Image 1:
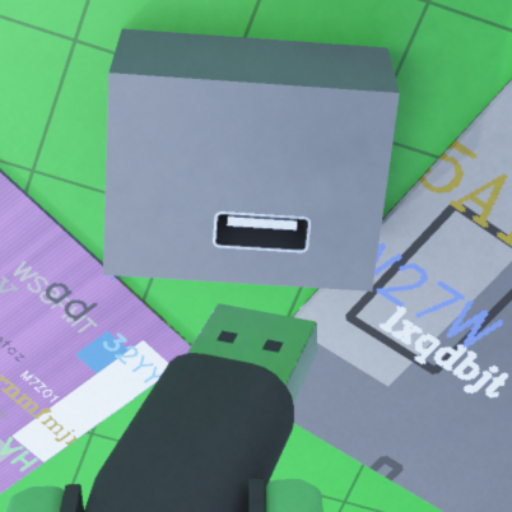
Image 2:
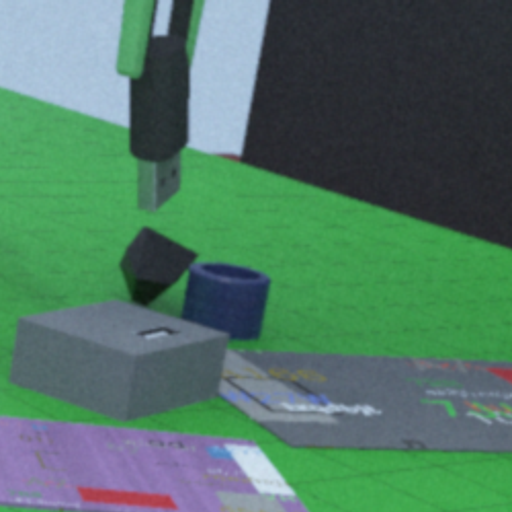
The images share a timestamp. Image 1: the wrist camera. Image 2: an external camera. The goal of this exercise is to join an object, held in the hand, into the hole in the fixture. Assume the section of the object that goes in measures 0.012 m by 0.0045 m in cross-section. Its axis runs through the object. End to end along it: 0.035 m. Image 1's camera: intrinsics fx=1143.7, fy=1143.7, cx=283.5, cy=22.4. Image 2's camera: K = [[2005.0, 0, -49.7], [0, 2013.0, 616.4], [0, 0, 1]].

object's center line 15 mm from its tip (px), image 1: [219, 414]

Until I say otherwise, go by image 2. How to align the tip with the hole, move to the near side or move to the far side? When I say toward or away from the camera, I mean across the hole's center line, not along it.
near side

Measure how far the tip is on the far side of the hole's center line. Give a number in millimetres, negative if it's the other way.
3
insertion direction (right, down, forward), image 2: [-0.13, 0.92, 0.38]

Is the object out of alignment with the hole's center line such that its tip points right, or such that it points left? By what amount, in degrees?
right, 8°
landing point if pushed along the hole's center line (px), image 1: [267, 196]

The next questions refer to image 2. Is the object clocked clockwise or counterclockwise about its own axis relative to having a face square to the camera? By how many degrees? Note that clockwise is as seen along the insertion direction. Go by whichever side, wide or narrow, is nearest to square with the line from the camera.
clockwise, 28°

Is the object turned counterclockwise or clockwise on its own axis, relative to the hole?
counterclockwise

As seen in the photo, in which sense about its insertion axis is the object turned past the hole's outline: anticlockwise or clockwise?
anticlockwise
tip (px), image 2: [159, 199]
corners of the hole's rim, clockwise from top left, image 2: [132, 333], [163, 326], [182, 332], [151, 339]
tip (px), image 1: [267, 327]
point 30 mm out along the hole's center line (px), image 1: [261, 376]
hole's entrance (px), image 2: [157, 332]

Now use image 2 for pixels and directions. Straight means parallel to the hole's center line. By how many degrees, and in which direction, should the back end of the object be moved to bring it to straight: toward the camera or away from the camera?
17°, away from the camera
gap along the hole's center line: 28 mm

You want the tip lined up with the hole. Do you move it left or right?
right

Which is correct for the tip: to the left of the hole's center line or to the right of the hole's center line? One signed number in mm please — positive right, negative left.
-5
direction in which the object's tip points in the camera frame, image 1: [0.31, -0.36, 0.88]
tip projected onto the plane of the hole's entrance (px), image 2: [137, 326]
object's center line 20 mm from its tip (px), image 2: [159, 113]
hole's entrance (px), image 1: [261, 232]
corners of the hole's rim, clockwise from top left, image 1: [217, 213], [308, 219], [305, 250], [215, 244]

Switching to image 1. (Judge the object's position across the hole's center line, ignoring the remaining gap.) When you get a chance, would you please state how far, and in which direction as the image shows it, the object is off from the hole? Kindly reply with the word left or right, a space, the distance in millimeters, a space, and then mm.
right 1 mm

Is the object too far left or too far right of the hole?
right
